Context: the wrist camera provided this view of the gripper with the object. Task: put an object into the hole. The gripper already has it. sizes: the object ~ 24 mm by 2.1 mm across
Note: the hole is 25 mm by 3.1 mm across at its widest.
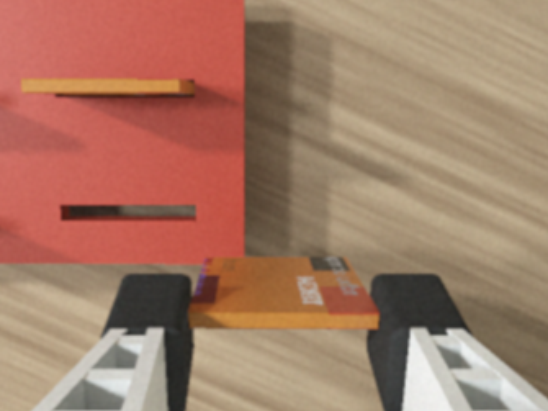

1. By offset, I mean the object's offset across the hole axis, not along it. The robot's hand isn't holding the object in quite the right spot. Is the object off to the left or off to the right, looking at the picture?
It's off to the right.
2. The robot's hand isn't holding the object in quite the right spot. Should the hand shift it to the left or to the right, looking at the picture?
It should shift it to the left.
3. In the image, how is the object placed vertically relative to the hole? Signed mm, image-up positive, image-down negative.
-7 mm
